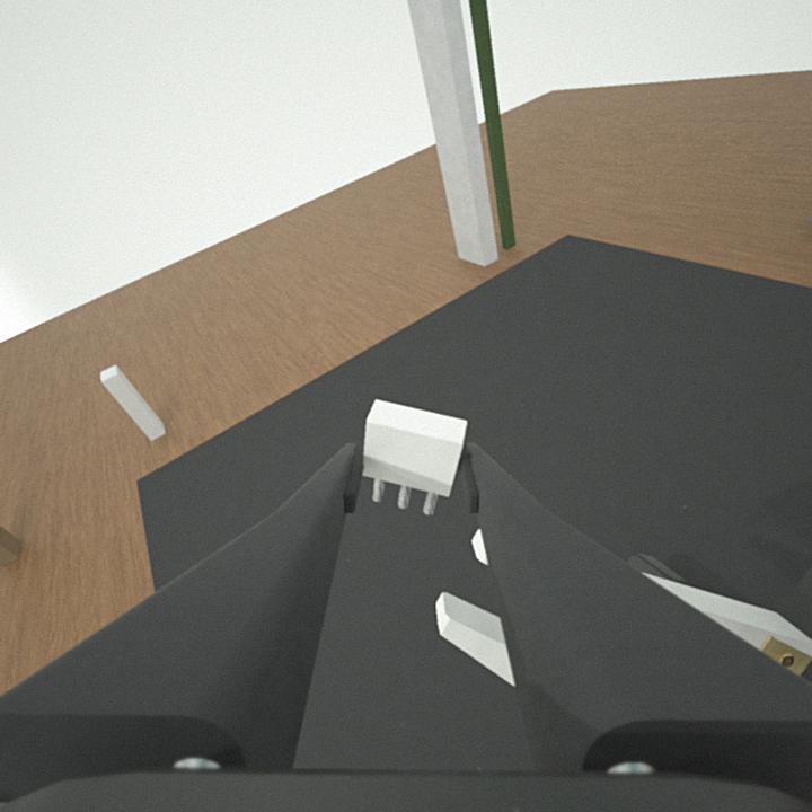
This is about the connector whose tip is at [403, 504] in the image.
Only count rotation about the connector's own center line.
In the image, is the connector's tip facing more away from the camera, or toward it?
Away

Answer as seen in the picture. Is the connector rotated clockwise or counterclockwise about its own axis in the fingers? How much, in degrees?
12° clockwise

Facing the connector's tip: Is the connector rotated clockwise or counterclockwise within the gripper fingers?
Counterclockwise

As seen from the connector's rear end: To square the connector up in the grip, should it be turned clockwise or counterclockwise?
Counterclockwise
